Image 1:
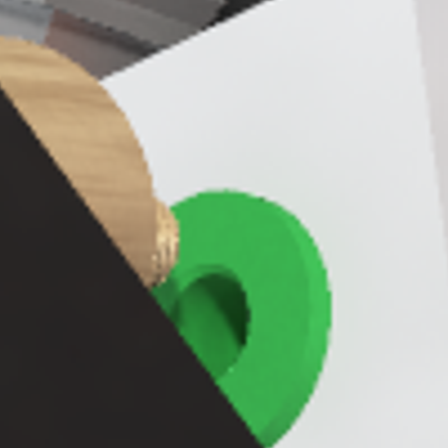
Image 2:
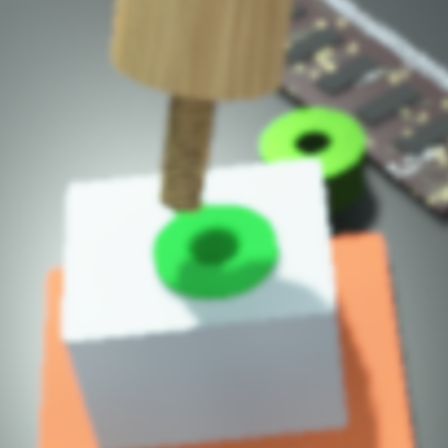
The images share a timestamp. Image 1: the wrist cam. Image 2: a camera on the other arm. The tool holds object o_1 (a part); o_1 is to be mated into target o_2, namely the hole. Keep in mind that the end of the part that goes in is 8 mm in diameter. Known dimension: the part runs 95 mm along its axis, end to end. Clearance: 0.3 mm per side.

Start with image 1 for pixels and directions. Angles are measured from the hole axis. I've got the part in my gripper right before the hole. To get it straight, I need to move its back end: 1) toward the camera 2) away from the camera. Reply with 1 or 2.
2
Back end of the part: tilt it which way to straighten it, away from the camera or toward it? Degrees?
Away from the camera, 22°
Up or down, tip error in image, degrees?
Up 6°
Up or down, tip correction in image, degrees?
Down 6°
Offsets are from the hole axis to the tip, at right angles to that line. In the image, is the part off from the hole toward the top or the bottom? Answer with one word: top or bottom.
top
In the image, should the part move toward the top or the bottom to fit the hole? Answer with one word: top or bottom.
bottom
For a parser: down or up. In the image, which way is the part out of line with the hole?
up
